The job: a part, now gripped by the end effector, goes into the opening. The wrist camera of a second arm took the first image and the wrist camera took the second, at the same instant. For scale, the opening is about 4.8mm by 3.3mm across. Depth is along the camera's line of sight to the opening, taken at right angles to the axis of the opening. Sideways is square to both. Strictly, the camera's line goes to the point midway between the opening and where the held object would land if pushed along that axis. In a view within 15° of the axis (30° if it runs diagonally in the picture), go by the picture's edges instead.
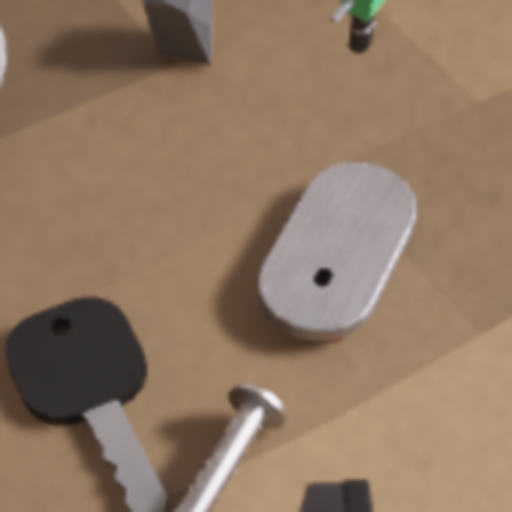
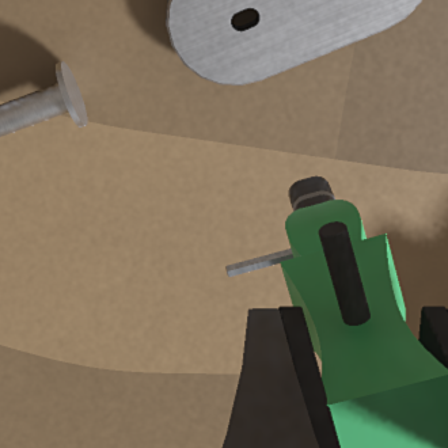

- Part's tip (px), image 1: (360, 44)
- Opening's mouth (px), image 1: (323, 277)
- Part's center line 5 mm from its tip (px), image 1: (362, 19)
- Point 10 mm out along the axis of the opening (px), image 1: (326, 244)
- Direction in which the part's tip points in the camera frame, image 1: [-0.02, 0.64, 0.77]
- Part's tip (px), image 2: (308, 190)
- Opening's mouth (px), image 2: (245, 19)
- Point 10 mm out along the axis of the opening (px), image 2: (251, 37)
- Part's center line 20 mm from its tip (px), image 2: (342, 284)
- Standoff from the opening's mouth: 60 mm
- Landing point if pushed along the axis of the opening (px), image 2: (252, 32)
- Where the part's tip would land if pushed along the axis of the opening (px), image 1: (335, 280)
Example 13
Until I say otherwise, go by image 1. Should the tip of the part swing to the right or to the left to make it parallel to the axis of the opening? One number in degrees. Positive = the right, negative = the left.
0
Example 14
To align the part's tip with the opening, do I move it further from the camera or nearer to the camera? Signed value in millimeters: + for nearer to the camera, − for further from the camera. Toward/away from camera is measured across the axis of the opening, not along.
-1
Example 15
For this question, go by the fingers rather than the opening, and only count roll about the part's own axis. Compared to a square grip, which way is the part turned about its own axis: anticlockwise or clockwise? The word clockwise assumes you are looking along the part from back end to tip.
Anticlockwise
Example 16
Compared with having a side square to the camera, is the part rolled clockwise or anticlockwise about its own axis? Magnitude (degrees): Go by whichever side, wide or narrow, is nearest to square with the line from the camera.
Hard to tell from this view: probably between 43 deg clockwise and 6 deg clockwise. A closer look or another angle would help.
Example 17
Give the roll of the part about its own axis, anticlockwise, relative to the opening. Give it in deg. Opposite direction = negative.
-7
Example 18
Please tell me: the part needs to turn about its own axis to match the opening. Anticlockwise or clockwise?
Anticlockwise
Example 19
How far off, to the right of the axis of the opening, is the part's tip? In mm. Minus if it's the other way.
2
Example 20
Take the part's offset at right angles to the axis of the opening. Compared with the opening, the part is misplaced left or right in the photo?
Right
